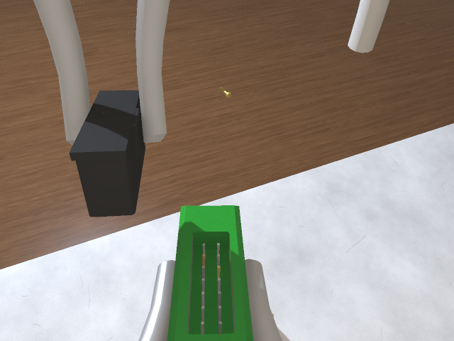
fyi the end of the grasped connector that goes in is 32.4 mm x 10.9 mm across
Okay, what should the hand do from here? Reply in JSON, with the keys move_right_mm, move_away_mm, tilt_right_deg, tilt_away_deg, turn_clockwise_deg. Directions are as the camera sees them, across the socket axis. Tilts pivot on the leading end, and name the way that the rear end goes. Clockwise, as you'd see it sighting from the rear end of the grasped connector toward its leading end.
{"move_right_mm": 21.2, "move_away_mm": -23.5, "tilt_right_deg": 0, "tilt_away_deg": 0, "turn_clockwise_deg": 4}
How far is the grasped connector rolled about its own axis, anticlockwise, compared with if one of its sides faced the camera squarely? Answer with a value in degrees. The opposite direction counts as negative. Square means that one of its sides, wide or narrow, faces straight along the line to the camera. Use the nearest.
-13
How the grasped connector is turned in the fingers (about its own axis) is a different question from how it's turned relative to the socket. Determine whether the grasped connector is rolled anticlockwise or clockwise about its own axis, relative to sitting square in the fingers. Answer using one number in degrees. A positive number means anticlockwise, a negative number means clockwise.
-5
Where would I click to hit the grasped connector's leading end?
(121, 177)
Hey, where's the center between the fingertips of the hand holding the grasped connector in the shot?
(119, 144)
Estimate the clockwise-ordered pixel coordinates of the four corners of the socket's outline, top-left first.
(192, 231), (229, 231), (236, 333), (186, 334)
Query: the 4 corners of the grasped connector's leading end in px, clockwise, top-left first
(110, 148), (145, 147), (135, 215), (88, 218)
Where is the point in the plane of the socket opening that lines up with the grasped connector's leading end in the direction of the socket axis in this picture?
(129, 224)
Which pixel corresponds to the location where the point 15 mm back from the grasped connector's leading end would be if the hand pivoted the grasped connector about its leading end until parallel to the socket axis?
(112, 129)
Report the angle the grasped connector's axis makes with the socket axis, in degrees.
0°
